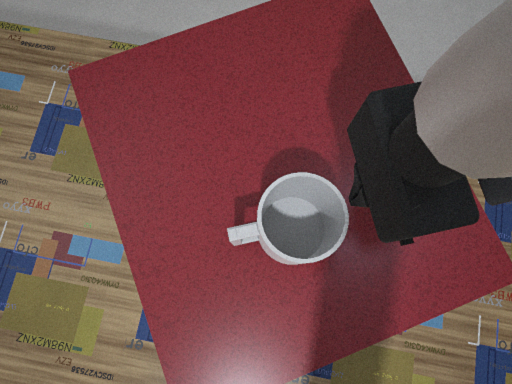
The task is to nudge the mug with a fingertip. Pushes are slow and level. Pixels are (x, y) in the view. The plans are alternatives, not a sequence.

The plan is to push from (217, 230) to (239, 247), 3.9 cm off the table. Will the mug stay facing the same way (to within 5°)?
No.

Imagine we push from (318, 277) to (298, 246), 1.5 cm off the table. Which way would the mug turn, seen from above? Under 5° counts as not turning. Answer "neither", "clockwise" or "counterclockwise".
neither

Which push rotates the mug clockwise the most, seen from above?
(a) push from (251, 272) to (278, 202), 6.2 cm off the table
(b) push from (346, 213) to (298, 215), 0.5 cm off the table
(a)
